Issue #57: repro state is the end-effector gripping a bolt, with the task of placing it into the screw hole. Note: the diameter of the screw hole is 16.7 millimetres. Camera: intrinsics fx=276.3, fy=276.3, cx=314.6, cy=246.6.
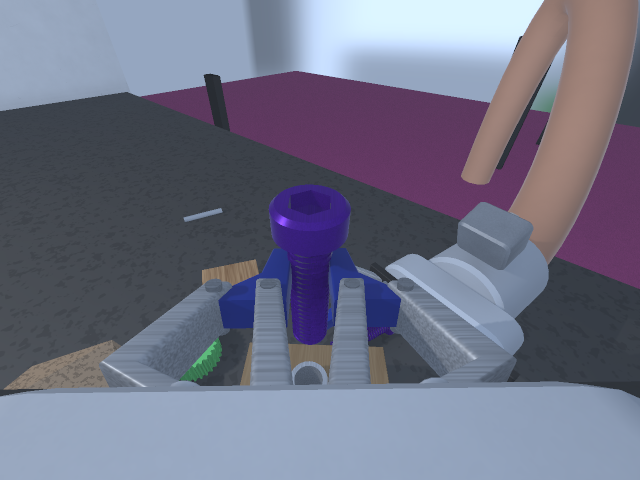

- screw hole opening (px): (308, 379)
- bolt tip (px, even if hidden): (310, 330)
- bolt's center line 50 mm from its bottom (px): (309, 247)
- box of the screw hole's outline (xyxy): [294, 365, 322, 394]
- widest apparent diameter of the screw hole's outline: 29 px
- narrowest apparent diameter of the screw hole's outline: 28 px
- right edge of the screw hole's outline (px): (322, 379)
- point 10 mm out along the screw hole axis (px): (308, 371)
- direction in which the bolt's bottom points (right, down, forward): [-0.01, 0.76, 0.65]
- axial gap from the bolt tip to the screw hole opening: 51.9 mm
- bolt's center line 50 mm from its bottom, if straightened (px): (309, 247)
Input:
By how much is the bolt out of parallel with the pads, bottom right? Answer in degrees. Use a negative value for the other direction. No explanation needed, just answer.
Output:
0
